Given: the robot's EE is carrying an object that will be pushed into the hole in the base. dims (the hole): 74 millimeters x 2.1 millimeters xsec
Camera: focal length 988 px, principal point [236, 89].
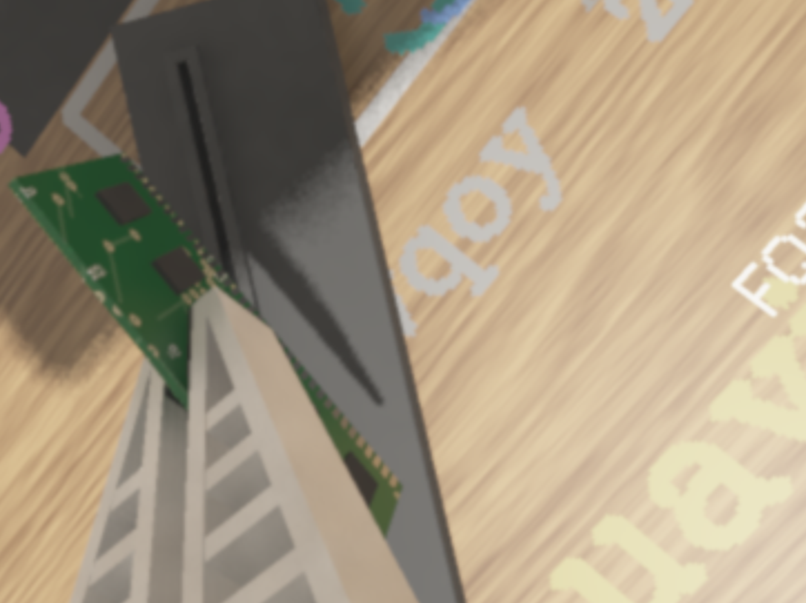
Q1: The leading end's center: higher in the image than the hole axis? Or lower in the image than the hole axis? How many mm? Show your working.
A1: Leading end at [255, 315], hole at [224, 254]
Gap along the axis ≈ 13.0 mm
Pushed straight in, it lands at [275, 297]
Its miss has a component of 39.4 px toward the bottom of the picture
Scale that way ≈ 5.32 px/mm
Offset = 39.4 / 5.32 = 7.4 mm
Final answer: lower, 7.4 mm
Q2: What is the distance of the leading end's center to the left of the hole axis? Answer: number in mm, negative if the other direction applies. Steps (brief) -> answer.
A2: Leading end at [255, 315], hole at [224, 254]
Gap along the axis ≈ 13.0 mm
Pushed straight in, it lands at [275, 297]
Its miss has a component of 50.9 px to the right
Scale that way ≈ 5.15 px/mm
Offset = 50.9 / 5.15 = 9.9 mm
Final answer: -9.9
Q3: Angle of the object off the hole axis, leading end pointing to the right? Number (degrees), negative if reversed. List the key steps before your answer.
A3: Leading end at [255, 315]
30 mm back along its center line: [196, 367]
If it were straight, that would be at [196, 367]
The difference has a component of 0.8 px to the right
At about 6.59 px/mm, that's 0.8 / 6.59 = 0.1 mm
Its tail end leans asin(0.1 / 30) = 0° that way
Final answer: 0
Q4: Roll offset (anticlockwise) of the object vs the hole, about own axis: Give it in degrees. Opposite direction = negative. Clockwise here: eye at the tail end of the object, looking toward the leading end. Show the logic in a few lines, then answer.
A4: Across its leading end, its midline runs from [127, 161] to [393, 480]
Matched to the hole, that would run from [210, 115] to [301, 517]
So it's rolled about 29° anticlockwise
Final answer: 29
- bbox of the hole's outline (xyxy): [177, 67, 272, 443]
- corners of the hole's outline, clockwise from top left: [177, 69], [187, 67], [272, 442], [262, 443]
